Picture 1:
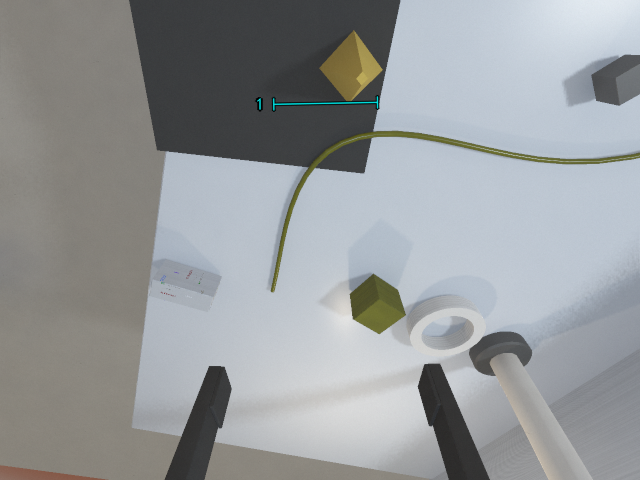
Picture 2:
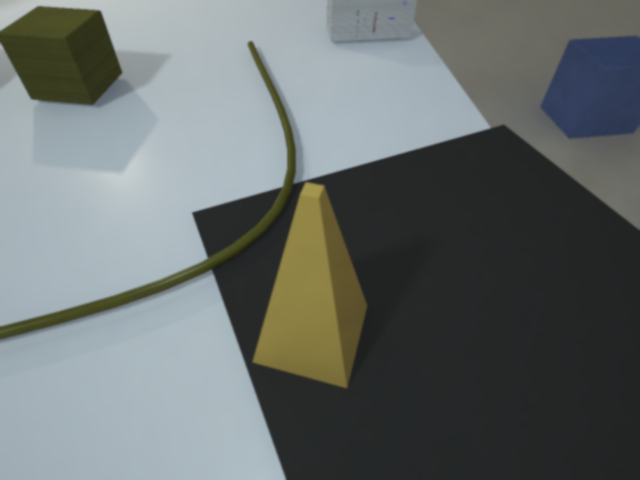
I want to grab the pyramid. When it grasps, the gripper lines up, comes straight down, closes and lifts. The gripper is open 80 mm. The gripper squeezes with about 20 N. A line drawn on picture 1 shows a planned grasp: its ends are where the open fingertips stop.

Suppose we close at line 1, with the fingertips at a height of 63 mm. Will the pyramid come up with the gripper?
No
